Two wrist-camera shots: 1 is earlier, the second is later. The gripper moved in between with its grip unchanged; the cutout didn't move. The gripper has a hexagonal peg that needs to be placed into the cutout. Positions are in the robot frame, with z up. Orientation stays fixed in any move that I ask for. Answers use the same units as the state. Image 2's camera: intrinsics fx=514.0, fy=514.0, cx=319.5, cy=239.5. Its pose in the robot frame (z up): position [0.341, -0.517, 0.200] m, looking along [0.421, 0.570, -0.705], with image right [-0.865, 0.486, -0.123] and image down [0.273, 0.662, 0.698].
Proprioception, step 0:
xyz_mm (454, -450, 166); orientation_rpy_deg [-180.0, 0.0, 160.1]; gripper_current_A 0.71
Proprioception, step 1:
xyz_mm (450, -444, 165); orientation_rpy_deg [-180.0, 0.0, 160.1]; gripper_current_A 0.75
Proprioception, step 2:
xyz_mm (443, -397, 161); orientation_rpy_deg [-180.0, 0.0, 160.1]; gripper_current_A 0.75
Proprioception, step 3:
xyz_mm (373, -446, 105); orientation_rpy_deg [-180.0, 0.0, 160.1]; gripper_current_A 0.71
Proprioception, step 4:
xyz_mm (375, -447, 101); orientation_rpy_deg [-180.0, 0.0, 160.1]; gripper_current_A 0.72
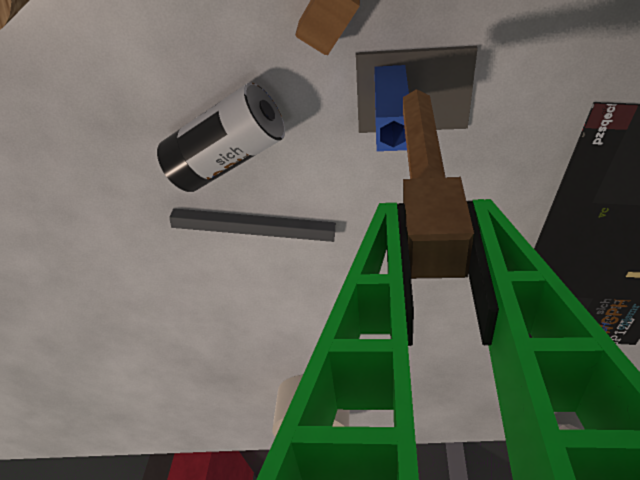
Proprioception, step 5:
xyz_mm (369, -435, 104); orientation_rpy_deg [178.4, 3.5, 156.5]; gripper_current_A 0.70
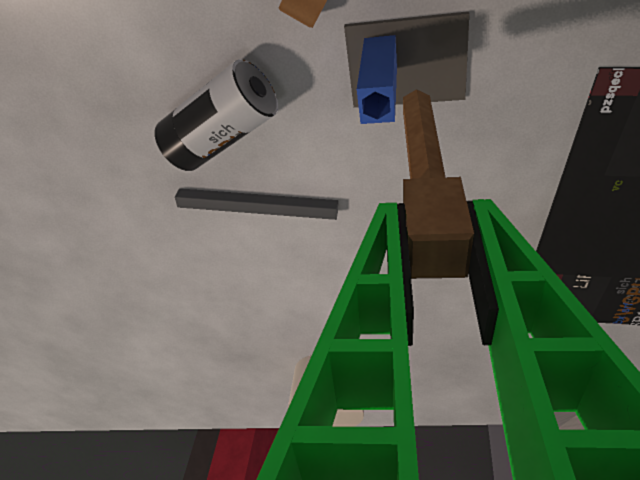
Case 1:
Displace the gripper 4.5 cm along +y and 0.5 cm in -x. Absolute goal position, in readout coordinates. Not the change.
(364, -390, 104)
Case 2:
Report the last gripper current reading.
0.70 A
